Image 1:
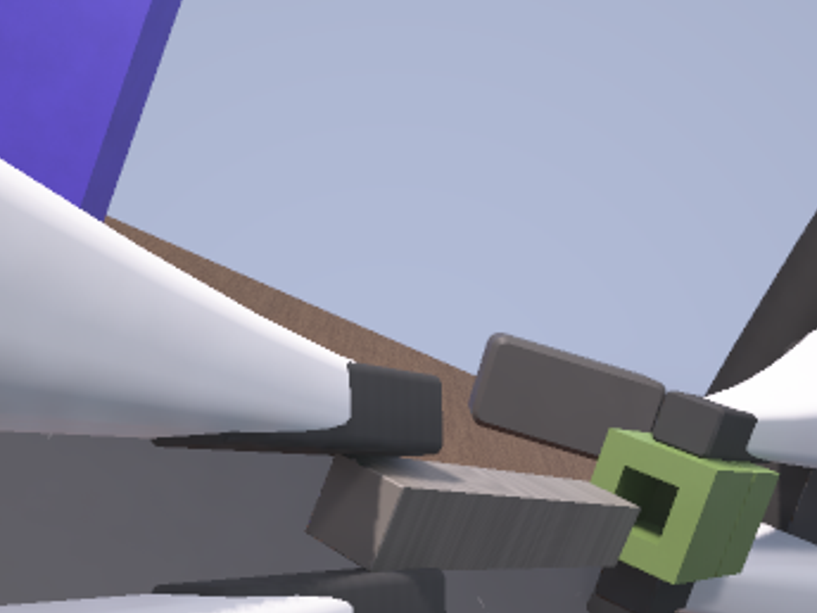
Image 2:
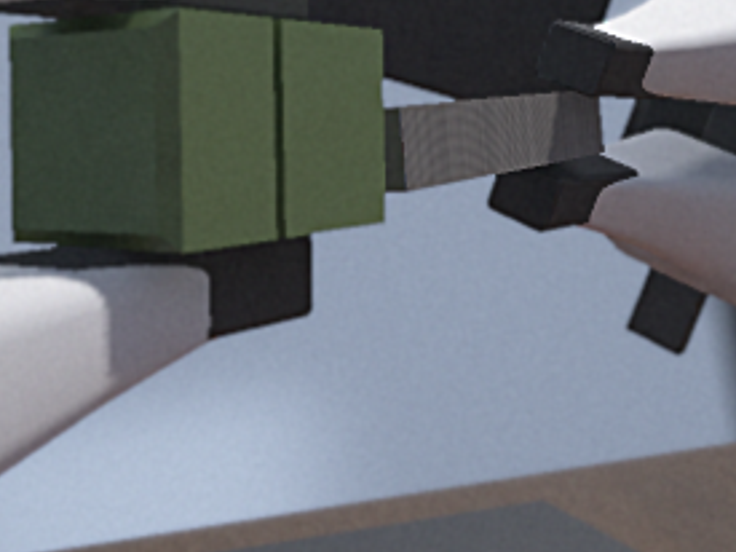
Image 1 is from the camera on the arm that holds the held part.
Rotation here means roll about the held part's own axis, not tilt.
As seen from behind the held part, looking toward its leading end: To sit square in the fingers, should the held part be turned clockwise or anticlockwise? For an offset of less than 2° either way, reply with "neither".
Anticlockwise

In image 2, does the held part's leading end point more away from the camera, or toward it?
Toward

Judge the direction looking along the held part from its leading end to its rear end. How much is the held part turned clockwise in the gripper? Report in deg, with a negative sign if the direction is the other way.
-26

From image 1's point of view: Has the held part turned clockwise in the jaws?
Yes
